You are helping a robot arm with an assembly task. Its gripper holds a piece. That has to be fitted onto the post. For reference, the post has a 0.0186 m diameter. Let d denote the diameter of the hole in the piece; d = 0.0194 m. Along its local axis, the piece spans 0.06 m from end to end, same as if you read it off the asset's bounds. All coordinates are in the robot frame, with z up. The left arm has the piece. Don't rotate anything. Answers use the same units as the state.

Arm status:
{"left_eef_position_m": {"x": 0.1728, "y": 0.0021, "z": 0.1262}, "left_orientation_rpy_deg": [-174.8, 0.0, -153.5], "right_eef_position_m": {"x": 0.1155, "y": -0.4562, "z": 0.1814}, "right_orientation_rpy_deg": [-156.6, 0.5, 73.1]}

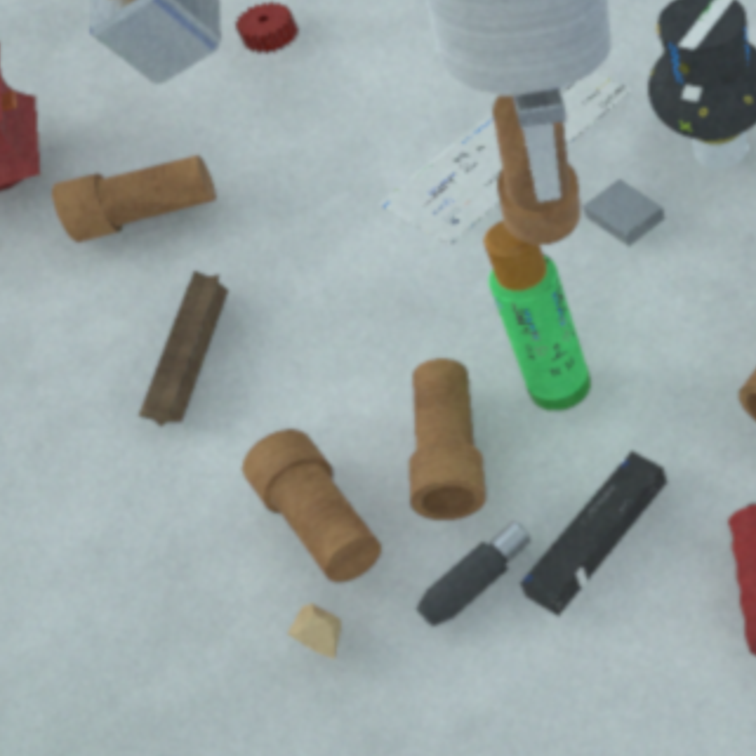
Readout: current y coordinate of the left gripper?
0.0021
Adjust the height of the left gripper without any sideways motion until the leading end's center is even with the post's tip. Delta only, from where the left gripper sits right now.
{"x": 0.0000, "y": 0.0000, "z": -0.0037}
